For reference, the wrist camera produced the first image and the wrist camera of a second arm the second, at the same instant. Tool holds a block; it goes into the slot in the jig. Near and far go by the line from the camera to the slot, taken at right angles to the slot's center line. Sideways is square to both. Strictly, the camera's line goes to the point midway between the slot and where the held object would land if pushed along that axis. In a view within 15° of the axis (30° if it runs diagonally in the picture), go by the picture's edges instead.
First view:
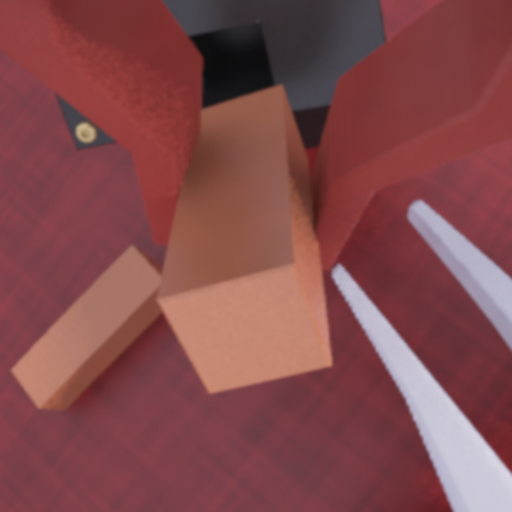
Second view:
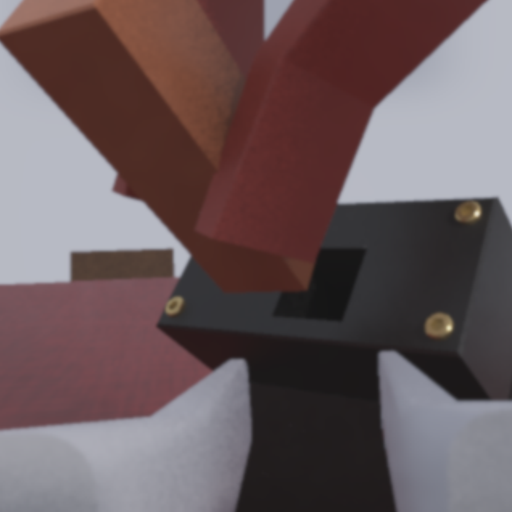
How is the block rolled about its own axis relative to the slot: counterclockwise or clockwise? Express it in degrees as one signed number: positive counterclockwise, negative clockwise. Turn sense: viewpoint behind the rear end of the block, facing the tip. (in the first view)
+6.9

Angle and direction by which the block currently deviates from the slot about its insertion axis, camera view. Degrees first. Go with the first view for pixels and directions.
6.9° counterclockwise

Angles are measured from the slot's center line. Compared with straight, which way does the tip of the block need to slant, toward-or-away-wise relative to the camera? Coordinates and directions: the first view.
Toward the camera

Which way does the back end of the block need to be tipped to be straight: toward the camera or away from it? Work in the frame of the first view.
The back end needs to be tipped away from the camera.

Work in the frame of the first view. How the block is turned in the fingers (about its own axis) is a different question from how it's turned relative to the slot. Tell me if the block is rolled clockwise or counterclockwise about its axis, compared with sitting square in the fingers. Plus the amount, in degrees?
Counterclockwise, 26.6 deg

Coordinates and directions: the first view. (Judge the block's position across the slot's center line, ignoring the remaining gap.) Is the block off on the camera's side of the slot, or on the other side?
the other side

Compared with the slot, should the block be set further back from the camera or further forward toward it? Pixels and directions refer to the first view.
Further forward

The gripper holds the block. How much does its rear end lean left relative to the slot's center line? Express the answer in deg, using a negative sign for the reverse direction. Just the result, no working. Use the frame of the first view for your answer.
-2.6

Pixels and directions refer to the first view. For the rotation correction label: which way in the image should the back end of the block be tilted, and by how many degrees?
Left, 2.6°
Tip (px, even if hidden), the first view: (254, 134)
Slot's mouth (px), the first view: (229, 66)
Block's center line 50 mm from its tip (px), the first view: (249, 269)
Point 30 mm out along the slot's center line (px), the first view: (214, 118)
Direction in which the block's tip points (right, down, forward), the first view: [0.02, -0.60, 0.80]
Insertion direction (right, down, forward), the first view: [0.08, -0.64, 0.77]
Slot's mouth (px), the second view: (319, 282)
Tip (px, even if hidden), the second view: (277, 254)
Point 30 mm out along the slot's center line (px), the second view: (253, 206)
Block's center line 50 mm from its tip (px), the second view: (136, 64)
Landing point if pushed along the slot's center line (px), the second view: (331, 313)
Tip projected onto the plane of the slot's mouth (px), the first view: (261, 91)
